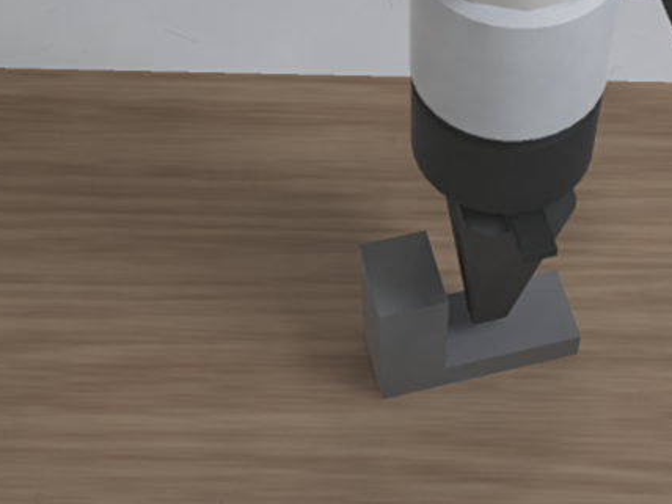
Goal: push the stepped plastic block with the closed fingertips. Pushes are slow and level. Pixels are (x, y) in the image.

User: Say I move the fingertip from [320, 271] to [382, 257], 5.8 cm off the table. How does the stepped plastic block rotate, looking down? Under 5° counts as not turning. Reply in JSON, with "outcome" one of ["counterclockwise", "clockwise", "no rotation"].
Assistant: {"outcome": "clockwise"}
